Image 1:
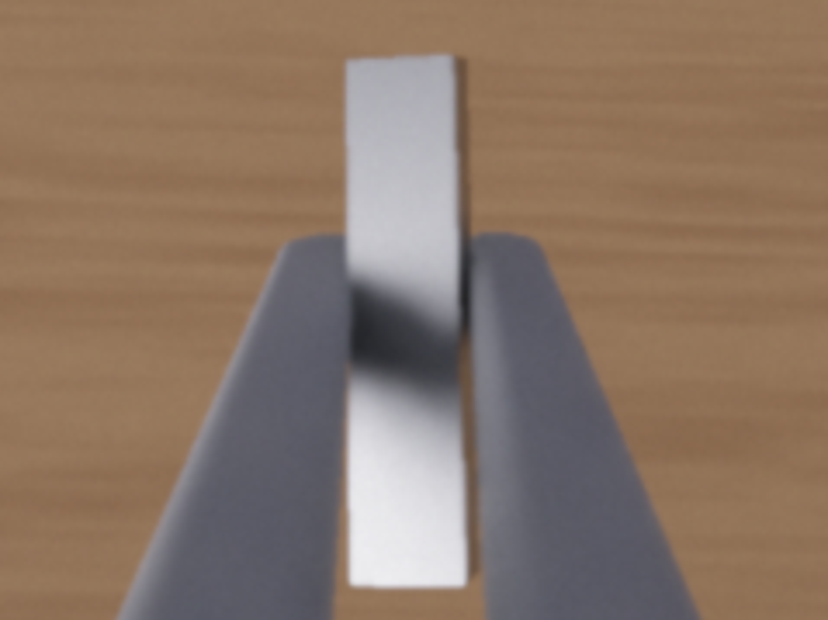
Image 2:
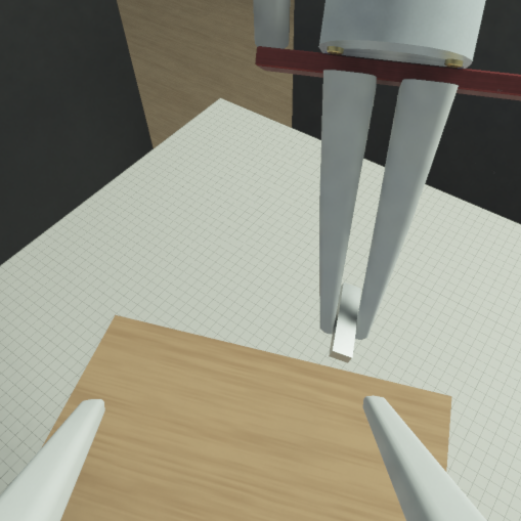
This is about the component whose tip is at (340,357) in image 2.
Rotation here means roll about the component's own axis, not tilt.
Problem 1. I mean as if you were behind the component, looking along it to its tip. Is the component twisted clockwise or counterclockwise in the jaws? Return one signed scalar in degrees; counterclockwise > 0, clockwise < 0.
+16

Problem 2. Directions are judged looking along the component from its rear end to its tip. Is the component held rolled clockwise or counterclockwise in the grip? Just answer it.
Counterclockwise
